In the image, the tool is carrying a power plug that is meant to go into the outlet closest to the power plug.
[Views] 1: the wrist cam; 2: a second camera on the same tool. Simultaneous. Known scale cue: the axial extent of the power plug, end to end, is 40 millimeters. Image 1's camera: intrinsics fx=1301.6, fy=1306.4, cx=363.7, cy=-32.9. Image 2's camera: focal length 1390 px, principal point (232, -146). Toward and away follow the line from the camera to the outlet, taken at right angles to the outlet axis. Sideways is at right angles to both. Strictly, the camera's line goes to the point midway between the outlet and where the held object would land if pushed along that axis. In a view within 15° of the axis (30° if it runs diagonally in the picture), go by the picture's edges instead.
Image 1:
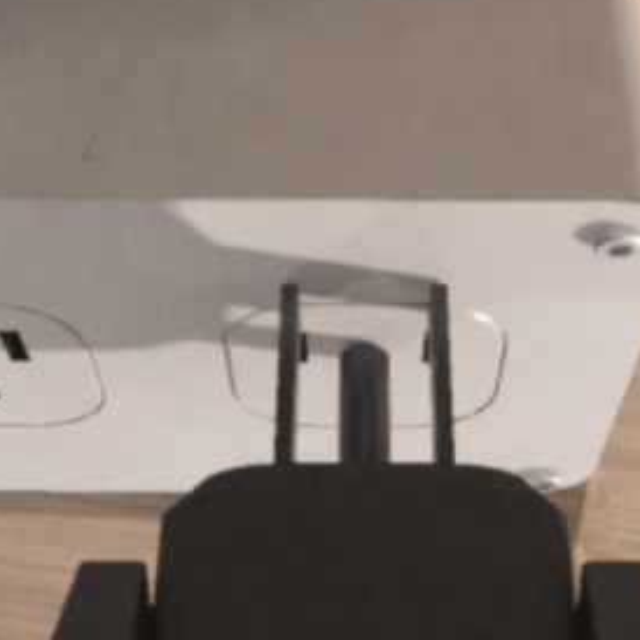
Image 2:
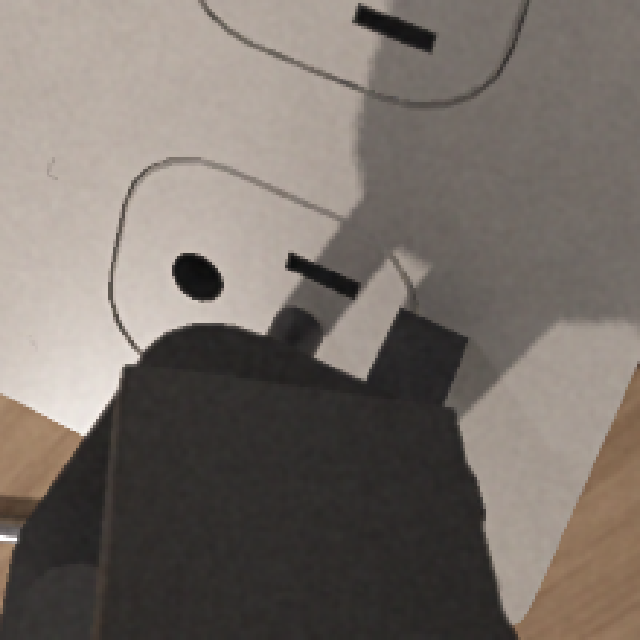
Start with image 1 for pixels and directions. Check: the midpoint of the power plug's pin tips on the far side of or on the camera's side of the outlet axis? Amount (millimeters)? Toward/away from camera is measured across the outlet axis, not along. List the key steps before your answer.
Image 1: tip at (364, 324), outlet at (364, 370)
Image 2: tip at (360, 354), outlet at (255, 304)
Let g be the gap along the axis, d the offset away from image 1's camera, and s the offset to the right in image 1
s ≈ -0.1 mm
In image 1 it looks -4.0 mm out along the axis: 0.92 g + 0.4 d = -4.0
In image 2 it looks 10.1 mm across the axis (right is positive): -0.98 d + 0.22 s = 10.1
Solving: g = 0.1 mm, d = -10.3 mm
=> 10.3 mm to the camera's side
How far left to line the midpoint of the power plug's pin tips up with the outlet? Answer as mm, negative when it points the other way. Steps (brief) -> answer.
Tip at (364, 324), outlet at (364, 370)
Gap along the axis ≈ 0.1 mm
Pushed straight in, it lands at (364, 322)
Its miss has a component of 0.6 px left
Scale that way ≈ 10.74 px/mm
Offset = 0.6 / 10.74 = 0.1 mm
=> -0.1
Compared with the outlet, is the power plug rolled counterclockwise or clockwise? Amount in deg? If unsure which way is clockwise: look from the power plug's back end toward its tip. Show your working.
Across its tip, its midline runs from (285, 324) to (443, 324)
Matched to the outlet, that would run from (285, 323) to (443, 324)
So it's rolled about 0°
=> 0°
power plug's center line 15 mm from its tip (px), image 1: (364, 495)
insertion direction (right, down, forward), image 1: [0.00, -0.76, 0.65]
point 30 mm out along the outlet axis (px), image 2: (98, 559)
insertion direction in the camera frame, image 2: [0.39, -0.34, 0.86]
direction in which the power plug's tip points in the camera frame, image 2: [0.39, -0.34, 0.86]
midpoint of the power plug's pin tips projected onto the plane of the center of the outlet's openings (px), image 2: (361, 353)
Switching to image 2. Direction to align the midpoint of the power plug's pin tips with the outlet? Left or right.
left
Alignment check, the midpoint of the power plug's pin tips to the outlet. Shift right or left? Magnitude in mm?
10.2 mm left
